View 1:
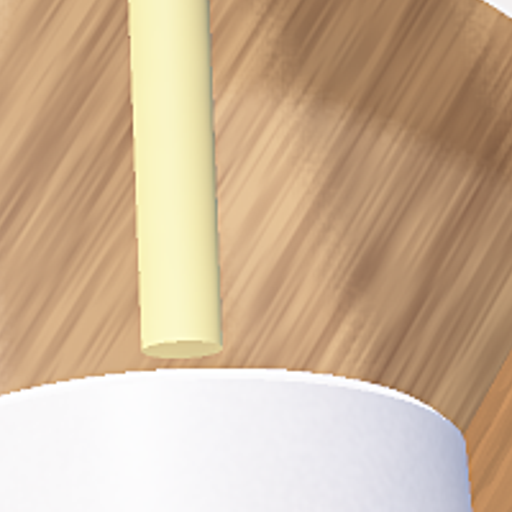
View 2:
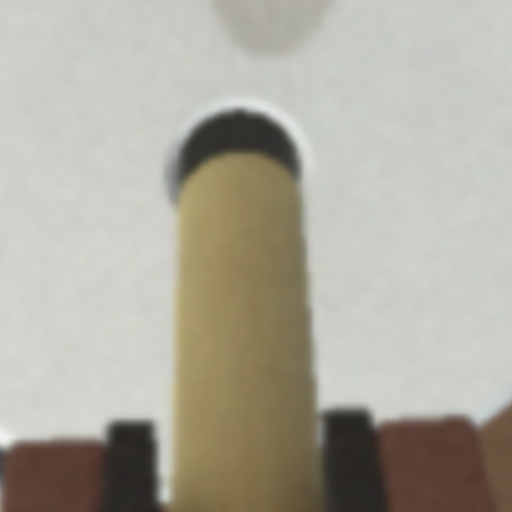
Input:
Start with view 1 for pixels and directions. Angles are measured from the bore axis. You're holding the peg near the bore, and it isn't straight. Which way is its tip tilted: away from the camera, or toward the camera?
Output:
away
